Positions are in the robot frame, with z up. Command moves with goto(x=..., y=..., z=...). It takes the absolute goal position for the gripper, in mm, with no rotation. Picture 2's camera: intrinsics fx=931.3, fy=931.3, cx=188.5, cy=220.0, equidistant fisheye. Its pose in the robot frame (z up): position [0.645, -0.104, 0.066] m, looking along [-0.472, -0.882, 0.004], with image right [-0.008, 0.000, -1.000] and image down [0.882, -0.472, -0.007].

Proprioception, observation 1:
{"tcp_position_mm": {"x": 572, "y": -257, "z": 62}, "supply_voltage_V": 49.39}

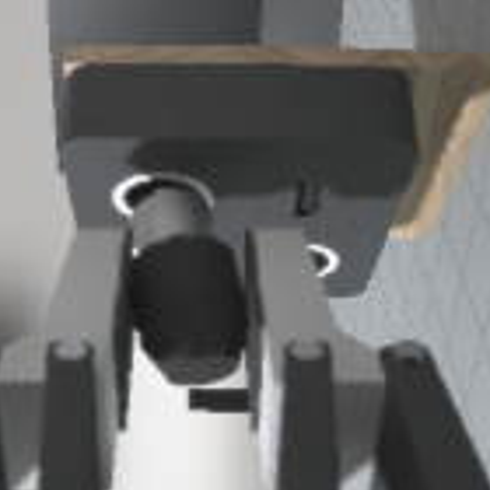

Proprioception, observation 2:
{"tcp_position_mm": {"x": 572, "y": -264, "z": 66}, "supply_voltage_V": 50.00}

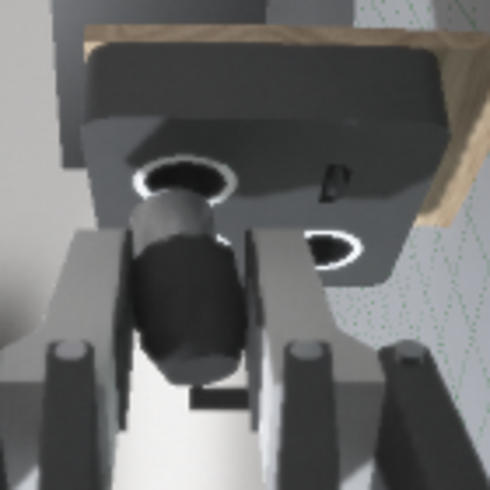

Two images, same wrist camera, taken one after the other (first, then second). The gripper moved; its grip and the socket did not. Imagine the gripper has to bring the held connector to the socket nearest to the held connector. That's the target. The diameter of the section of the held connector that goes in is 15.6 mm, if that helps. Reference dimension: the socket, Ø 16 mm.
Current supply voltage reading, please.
50.00 V
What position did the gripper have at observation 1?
{"x": 572, "y": -257, "z": 62}
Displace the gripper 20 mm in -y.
goto(x=572, y=-284, z=66)
